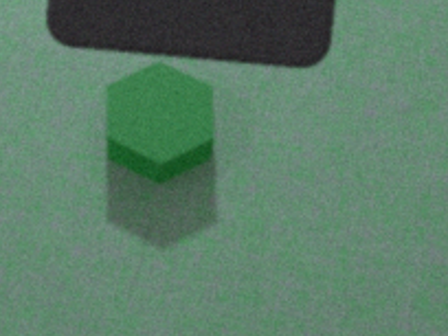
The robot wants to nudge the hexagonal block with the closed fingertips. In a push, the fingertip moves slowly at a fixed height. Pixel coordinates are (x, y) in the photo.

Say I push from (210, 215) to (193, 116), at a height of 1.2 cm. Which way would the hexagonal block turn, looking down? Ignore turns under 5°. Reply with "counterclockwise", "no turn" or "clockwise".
counterclockwise
